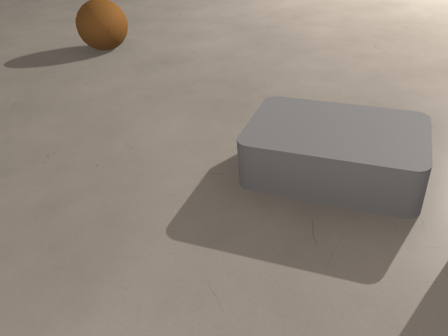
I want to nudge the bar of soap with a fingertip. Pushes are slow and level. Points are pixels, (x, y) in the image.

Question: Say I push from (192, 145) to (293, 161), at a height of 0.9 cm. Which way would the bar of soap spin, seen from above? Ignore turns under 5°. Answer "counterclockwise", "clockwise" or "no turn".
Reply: counterclockwise
